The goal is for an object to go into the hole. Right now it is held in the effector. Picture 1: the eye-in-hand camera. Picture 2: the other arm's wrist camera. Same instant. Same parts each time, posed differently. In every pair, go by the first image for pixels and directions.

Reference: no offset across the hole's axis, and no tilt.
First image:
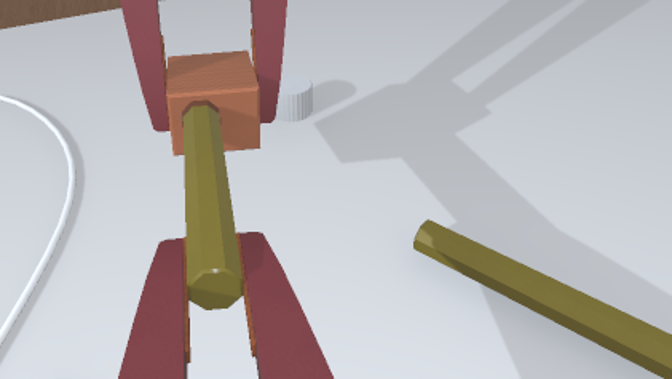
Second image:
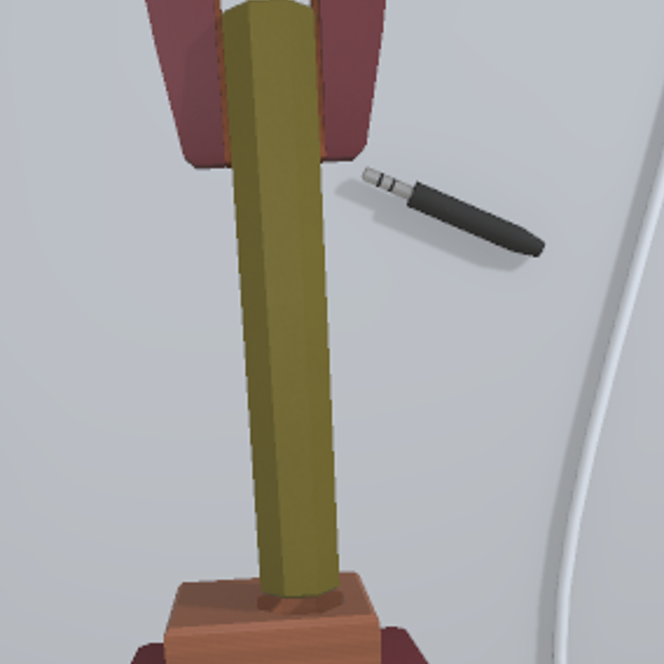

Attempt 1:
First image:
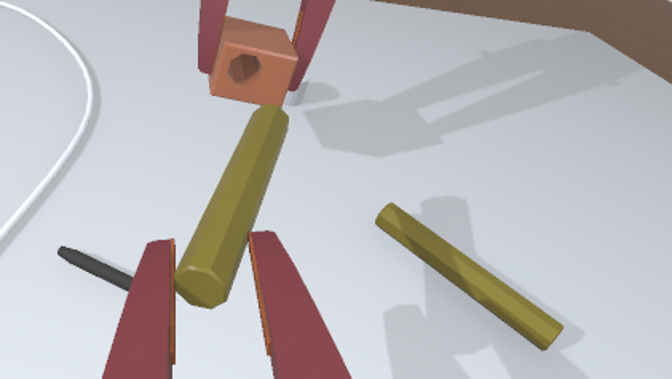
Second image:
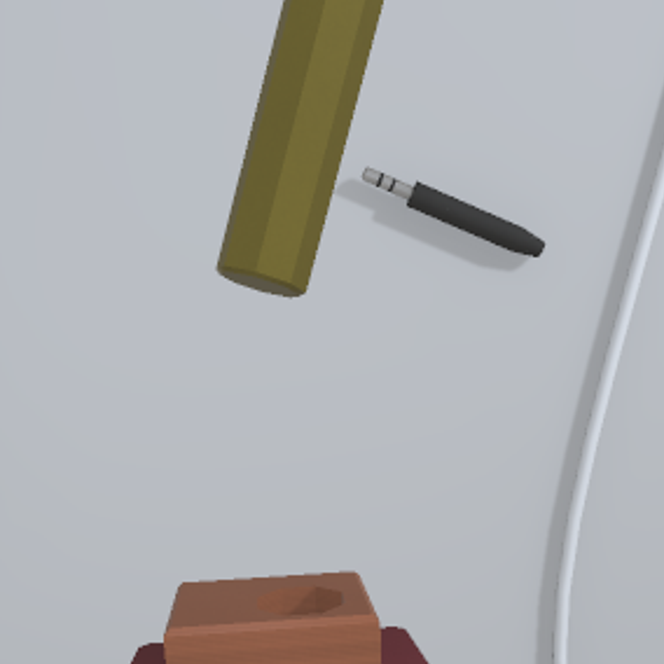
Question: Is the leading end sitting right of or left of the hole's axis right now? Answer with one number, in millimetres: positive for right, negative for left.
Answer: 5

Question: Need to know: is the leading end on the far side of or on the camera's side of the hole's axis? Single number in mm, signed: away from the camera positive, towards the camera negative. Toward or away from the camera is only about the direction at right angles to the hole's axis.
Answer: -1
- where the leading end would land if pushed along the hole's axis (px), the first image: (254, 64)

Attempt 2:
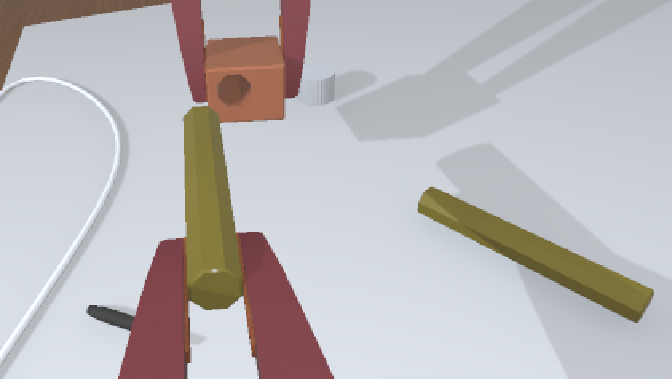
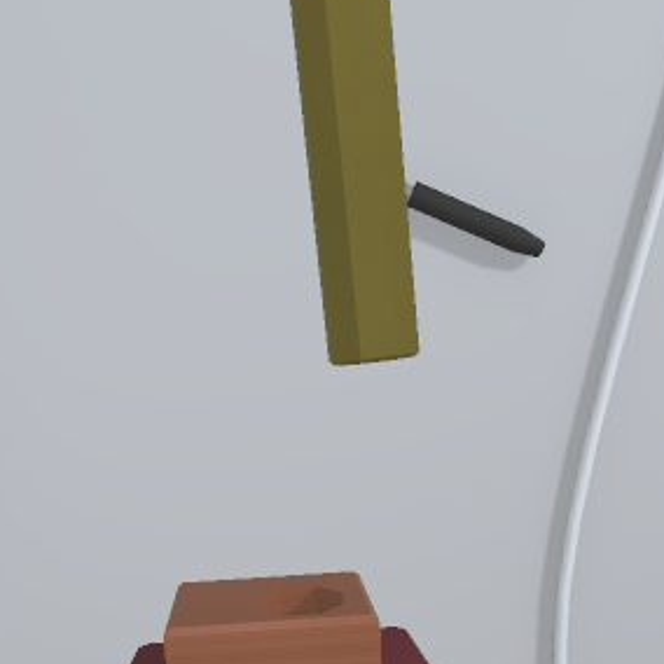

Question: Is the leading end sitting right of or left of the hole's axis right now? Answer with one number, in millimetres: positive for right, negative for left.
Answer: -15

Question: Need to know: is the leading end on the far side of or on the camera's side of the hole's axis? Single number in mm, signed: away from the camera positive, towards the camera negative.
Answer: -6
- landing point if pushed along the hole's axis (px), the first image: (203, 79)

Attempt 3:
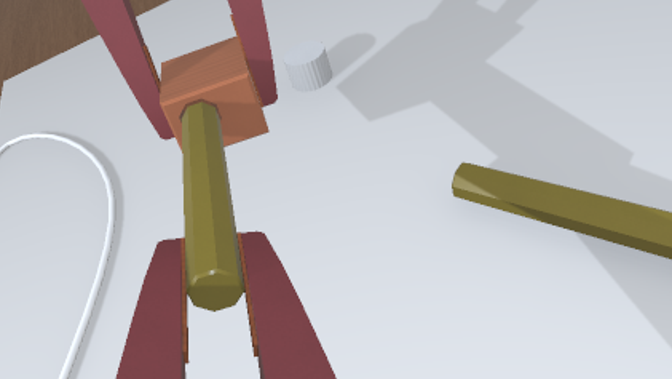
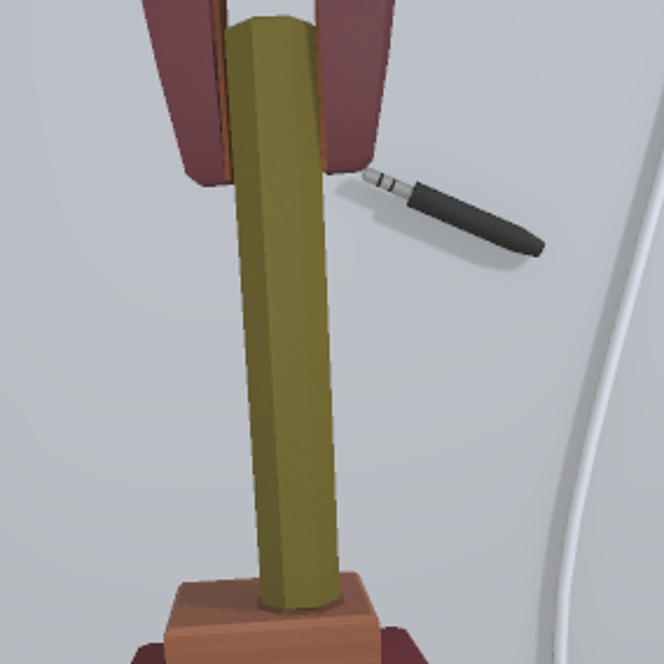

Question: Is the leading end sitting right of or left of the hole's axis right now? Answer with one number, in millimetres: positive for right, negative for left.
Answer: 0

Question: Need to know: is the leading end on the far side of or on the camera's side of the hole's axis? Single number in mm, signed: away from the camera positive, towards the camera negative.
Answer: 0
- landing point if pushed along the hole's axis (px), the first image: (200, 118)

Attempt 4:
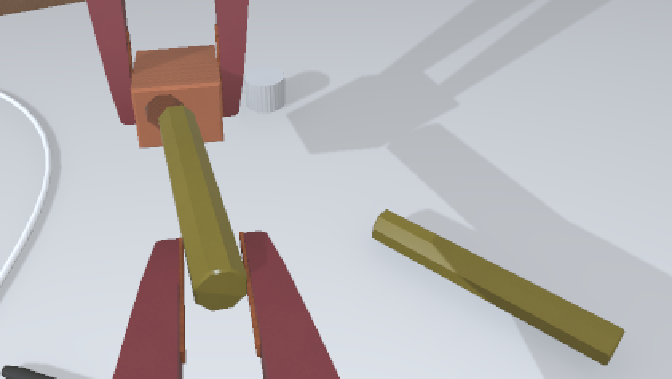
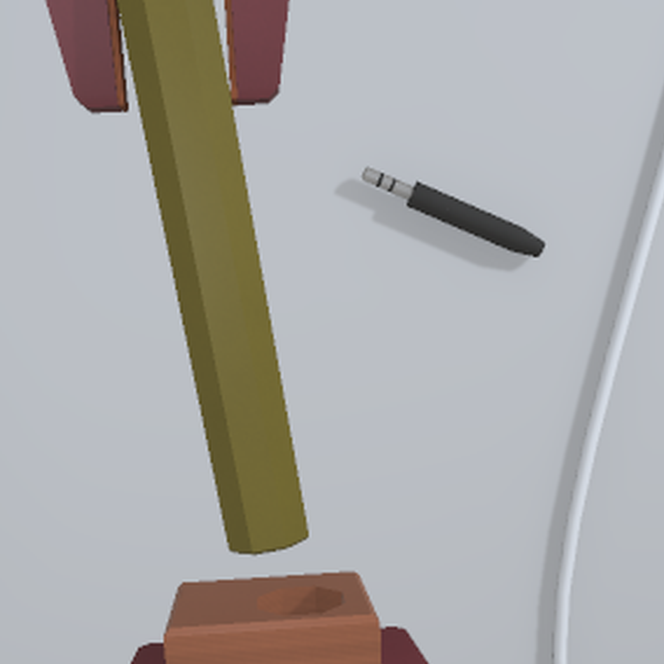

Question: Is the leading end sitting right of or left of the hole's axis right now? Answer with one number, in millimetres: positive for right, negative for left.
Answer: 5

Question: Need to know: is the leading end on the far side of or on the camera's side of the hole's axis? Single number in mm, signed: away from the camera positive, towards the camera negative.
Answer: -3
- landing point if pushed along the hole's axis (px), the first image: (176, 107)

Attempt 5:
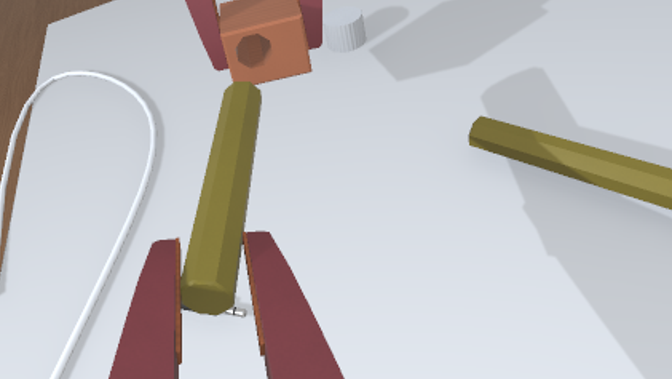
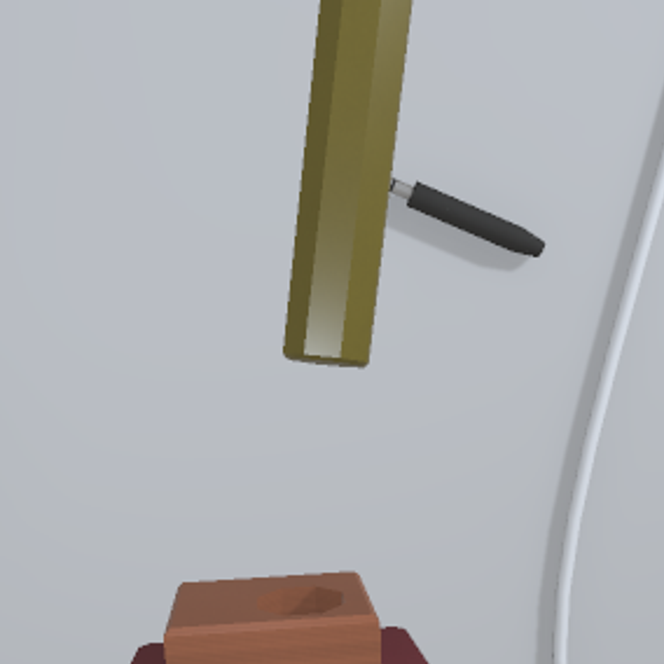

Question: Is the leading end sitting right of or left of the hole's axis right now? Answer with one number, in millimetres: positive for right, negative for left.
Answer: -7
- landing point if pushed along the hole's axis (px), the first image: (239, 52)
